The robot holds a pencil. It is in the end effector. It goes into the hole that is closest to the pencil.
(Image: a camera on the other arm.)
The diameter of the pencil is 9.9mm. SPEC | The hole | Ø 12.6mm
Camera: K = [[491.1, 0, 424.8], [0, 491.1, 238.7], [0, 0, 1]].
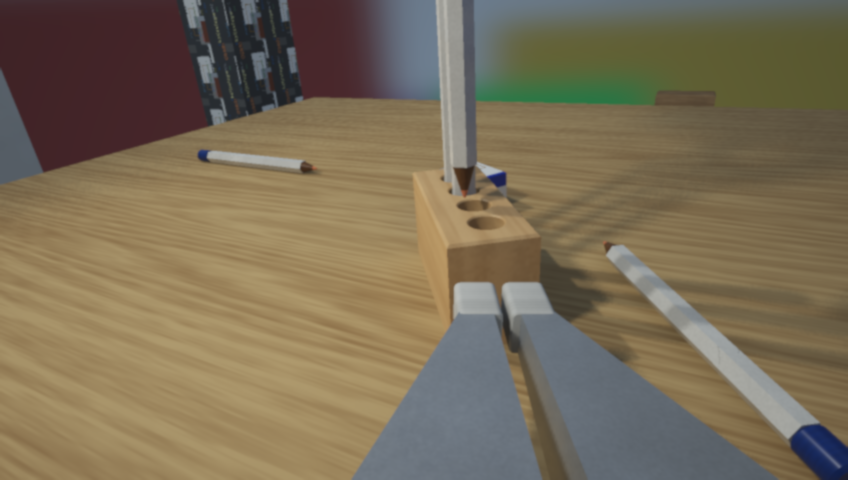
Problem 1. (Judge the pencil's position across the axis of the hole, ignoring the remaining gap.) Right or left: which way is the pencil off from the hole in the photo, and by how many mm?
Left, 3.5 mm
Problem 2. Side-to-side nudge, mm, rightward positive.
3.5 mm
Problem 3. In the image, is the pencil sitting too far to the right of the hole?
No
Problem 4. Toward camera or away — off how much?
2.3 mm toward the camera.
